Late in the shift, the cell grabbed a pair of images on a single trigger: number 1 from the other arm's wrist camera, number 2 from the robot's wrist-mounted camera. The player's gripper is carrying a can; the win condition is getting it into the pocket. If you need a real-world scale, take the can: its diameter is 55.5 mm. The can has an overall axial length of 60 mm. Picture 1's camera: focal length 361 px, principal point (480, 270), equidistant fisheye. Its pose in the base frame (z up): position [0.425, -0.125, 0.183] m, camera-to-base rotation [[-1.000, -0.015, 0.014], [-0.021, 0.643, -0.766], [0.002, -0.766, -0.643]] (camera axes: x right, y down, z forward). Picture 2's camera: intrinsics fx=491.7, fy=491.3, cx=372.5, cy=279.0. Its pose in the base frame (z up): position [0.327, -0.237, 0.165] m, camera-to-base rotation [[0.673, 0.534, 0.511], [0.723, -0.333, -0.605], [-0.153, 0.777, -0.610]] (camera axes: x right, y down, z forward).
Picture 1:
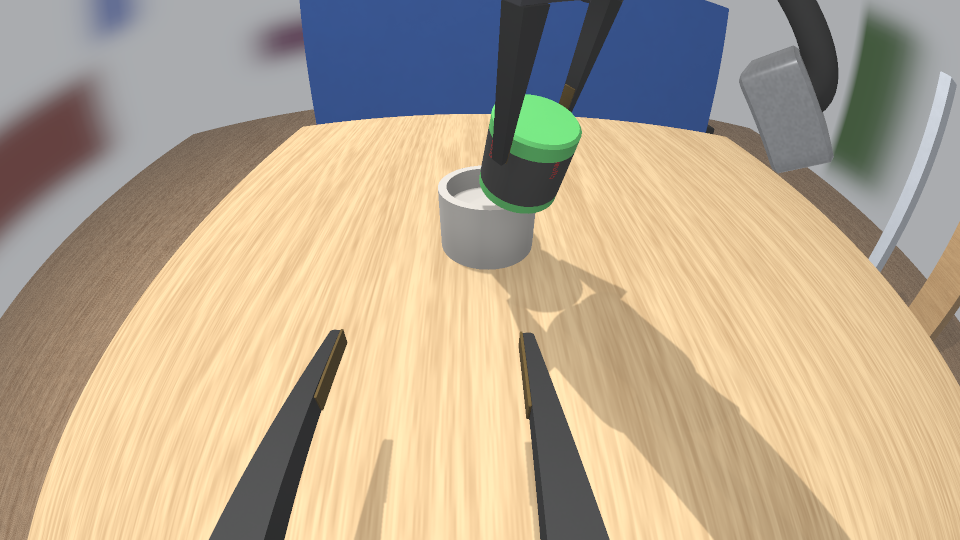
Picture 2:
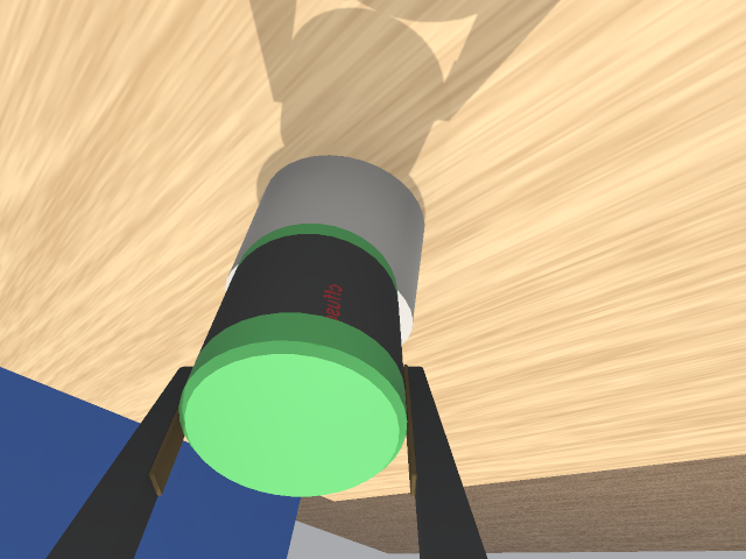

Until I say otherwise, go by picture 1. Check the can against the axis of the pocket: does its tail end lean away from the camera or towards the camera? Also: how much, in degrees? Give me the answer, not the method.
towards, 18.7 degrees
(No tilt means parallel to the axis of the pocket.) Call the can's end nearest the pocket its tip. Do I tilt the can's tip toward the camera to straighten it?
Yes.
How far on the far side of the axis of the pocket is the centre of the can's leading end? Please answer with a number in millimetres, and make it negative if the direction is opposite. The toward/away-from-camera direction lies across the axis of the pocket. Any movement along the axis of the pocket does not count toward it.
-26.1
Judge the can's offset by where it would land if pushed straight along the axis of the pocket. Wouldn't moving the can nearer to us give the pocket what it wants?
No
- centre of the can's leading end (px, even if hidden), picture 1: (517, 185)
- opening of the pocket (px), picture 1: (487, 185)
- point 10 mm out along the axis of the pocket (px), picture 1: (487, 173)
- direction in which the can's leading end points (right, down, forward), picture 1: [-0.13, 0.51, 0.85]
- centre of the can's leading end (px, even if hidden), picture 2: (316, 293)
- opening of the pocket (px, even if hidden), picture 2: (318, 313)
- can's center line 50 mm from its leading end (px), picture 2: (298, 403)
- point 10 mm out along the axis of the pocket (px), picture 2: (313, 333)
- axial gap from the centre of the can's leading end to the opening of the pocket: 13.9 mm
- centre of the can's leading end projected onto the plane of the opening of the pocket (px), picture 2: (325, 262)
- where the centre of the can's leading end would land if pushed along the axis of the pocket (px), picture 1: (516, 202)
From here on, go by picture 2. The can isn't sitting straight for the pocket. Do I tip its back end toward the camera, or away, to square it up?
Away
